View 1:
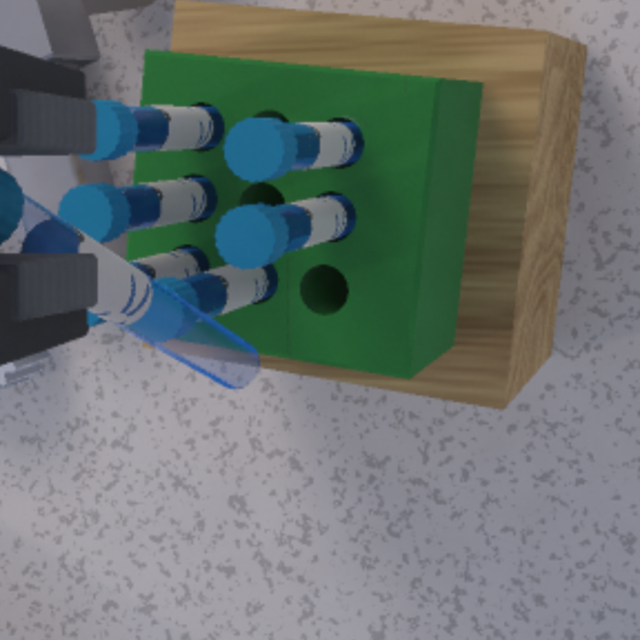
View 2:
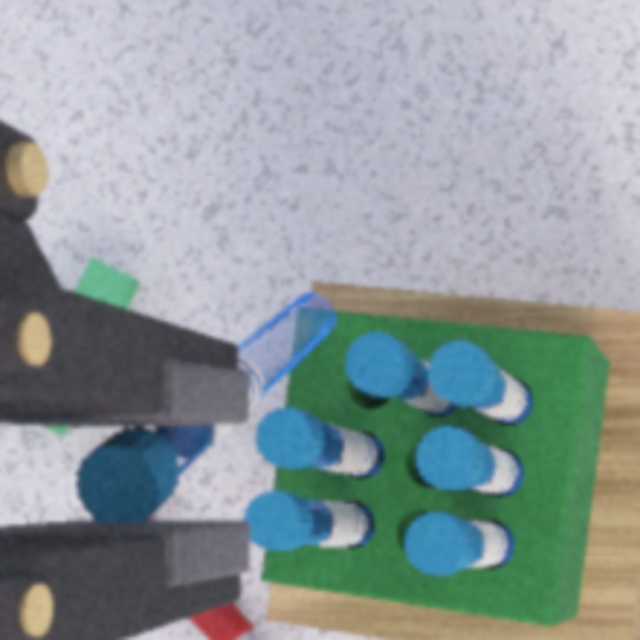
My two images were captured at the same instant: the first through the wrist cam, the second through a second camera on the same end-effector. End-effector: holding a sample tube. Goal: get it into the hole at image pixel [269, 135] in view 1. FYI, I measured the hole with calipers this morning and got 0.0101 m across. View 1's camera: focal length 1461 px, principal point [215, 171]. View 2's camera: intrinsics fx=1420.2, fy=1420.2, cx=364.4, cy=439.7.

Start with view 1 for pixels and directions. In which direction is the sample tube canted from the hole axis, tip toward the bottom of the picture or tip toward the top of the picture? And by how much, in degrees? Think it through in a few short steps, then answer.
Tip at [238, 366]
50 mm back along its center line: [112, 289]
If it were straight, that would be at [116, 425]
The difference has a component of 131.9 px toward the top of the picture
At about 7.19 px/mm, that's 131.9 / 7.19 = 18.3 mm
Its tail end leans asin(18.3 / 50) = 21° that way, so its tip points toward the bottom of the picture
Final answer: 21 degrees down
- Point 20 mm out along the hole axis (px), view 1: [235, 136]
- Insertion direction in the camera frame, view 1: [0.35, -0.04, 0.94]
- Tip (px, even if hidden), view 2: [313, 314]
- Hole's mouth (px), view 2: [420, 534]
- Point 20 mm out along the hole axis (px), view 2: [396, 533]
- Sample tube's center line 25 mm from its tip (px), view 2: [275, 348]
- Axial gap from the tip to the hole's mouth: 46.3 mm
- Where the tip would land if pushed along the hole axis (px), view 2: [379, 348]
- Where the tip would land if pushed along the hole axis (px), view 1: [316, 328]

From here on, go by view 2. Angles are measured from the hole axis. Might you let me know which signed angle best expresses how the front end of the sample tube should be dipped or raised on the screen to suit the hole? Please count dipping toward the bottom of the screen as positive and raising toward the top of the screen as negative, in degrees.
+22°

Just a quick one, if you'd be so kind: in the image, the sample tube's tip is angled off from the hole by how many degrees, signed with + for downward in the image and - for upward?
-22°
